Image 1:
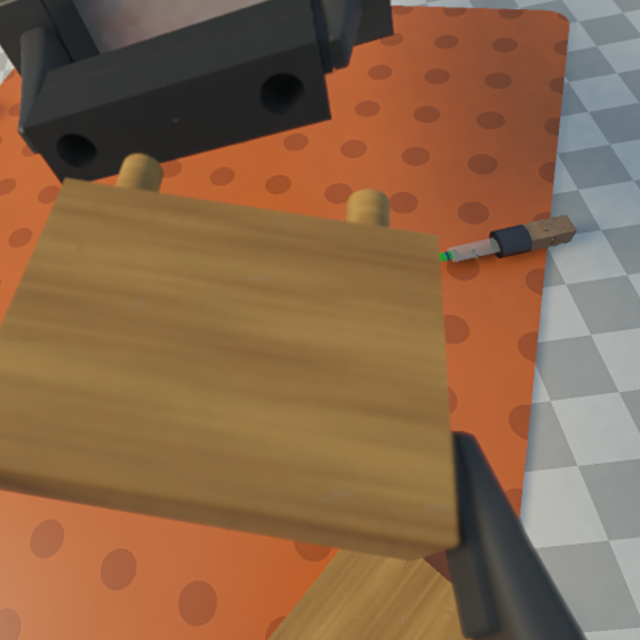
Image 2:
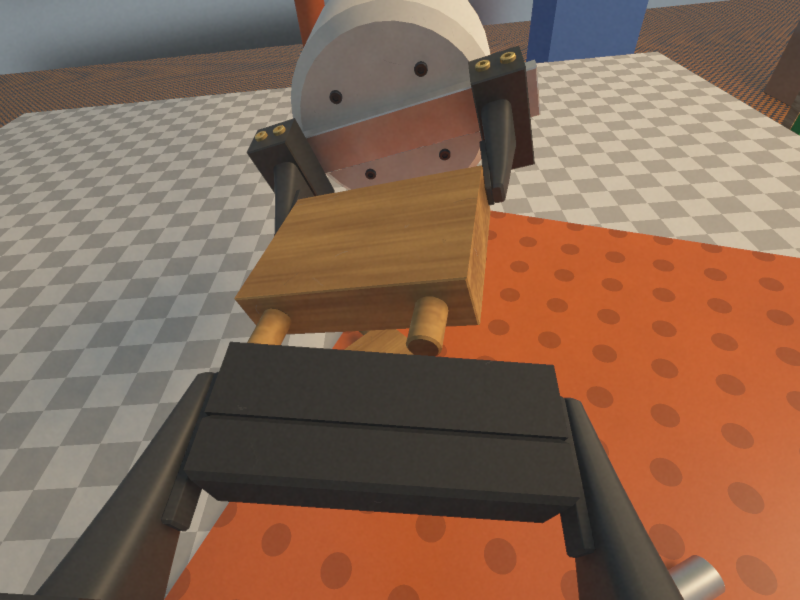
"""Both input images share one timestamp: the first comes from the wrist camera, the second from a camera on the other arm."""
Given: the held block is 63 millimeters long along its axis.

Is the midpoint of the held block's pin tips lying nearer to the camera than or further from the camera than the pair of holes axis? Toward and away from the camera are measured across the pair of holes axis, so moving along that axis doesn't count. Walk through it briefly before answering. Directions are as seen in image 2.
Image 2: leading end at (334, 351), pair of holes at (391, 373)
Image 1: leading end at (255, 184), pair of holes at (174, 124)
Let g be the gap along the axis, d the offset away from image 2's camera, and s the offset to the right in image 2
s ≈ -12.9 mm
In image 2 it looks 4.3 mm out along the axis: 0.88 g - 0.47 d - 0.04 s = 4.3
In image 1 it looks 7.8 mm out along the axis: 0.56 g + 0.67 d + 0.49 s = 7.8
Solving: g = 10.8 mm, d = 12.1 mm
Final answer: Further
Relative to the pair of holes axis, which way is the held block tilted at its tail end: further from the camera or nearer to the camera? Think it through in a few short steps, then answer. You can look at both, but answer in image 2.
Leading end at (334, 351)
50 mm back along its center line: (381, 226)
If it were straight, that would be at (358, 214)
The difference has a component of 6.7 px further from the camera
At about 2.39 px/mm, that's 6.7 / 2.39 = 2.8 mm
Its tail end leans asin(2.8 / 50) = 3° that way, so its leading end points nearer to the camera
Final answer: Further
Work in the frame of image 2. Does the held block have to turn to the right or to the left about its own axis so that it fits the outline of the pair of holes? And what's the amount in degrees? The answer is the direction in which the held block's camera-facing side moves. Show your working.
Across its leading end, its midline runs from (247, 354) to (440, 348)
Matched to the pair of holes, that would run from (231, 330) to (442, 373)
So it's rolled about 22° to the left
Final answer: 22 deg right
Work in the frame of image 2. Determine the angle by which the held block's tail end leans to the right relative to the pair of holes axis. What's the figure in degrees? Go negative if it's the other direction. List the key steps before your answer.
Leading end at (334, 351)
50 mm back along its center line: (381, 226)
If it were straight, that would be at (358, 214)
The difference has a component of 24.8 px to the right
At about 3.16 px/mm, that's 24.8 / 3.16 = 7.8 mm
Its tail end leans asin(7.8 / 50) = 9° that way, so its leading end points to the left
Final answer: 9
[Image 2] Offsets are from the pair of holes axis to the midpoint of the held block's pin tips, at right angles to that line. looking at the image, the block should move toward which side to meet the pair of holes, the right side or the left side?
the right side
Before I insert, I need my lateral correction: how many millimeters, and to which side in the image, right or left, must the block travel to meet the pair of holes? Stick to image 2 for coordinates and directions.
12.9 mm, right
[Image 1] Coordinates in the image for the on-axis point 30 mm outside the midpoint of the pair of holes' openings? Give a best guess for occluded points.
(156, 227)
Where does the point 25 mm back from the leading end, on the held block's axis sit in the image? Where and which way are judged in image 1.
(236, 288)
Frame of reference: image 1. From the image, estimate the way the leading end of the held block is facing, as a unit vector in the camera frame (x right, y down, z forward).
[0.15, -0.84, 0.53]
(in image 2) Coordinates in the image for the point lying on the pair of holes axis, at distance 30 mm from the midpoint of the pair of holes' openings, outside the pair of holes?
(398, 265)
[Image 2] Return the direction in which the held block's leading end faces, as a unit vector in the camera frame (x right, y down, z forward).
[-0.20, 0.72, -0.66]
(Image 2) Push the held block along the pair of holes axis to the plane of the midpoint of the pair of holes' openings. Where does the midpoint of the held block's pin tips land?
(327, 392)
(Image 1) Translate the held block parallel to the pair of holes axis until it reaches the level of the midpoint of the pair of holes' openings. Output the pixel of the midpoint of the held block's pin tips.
(255, 151)
